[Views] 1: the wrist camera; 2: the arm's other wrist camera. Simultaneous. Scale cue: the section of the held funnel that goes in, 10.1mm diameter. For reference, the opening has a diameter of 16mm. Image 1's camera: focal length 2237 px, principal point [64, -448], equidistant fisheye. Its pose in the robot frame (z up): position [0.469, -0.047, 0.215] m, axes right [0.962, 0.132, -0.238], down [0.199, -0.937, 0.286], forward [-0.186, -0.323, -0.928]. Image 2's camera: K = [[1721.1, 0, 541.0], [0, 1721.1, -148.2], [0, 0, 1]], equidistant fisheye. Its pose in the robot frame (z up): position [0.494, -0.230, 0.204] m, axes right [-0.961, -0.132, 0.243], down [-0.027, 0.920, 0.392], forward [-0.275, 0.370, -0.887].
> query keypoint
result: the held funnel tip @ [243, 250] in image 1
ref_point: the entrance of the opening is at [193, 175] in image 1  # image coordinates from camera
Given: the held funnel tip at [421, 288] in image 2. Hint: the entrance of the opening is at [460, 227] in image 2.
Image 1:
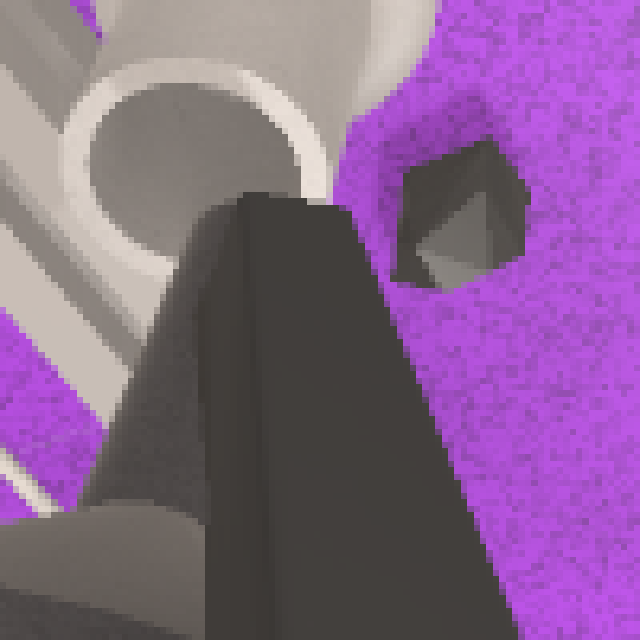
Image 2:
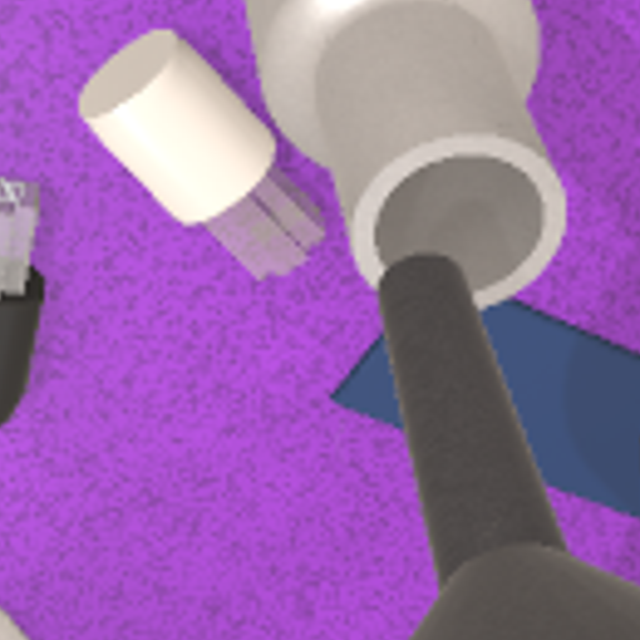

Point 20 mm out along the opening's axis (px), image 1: [136, 334]
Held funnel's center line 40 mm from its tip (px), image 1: [125, 624]
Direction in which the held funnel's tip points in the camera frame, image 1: [0.23, -0.25, 0.94]
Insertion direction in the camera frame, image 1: [0.24, -0.29, 0.93]
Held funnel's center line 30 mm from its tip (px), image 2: [495, 540]
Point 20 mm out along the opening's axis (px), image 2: [509, 365]
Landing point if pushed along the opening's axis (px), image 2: [404, 233]
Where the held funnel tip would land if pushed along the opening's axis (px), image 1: [263, 186]
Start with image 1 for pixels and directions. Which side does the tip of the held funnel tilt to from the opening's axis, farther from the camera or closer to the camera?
Farther
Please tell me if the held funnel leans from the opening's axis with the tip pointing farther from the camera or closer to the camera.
Farther
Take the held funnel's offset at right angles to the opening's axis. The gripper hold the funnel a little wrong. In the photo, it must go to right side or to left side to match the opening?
Left side
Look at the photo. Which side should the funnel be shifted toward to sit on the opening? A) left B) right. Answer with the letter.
A
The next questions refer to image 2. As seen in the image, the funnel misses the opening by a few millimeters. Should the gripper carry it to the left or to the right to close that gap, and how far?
To the right, 5.0 mm
